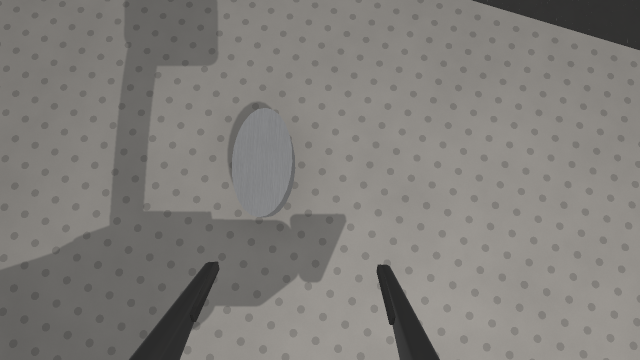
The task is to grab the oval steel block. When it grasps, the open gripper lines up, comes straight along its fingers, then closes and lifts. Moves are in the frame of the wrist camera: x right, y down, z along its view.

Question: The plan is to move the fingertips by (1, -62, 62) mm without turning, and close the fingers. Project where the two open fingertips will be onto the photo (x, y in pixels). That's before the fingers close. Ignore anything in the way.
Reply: (250, 161) and (361, 163)

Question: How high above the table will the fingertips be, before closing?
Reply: 4 mm

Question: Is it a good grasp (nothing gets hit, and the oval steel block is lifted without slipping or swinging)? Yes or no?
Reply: No

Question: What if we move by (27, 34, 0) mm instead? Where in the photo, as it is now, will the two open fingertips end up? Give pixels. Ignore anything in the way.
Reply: (267, 325) and (424, 327)

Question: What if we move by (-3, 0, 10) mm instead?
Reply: (220, 259) and (368, 262)

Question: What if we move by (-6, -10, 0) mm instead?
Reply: (208, 247) and (366, 250)

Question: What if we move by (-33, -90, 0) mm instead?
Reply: (160, 103) and (318, 106)
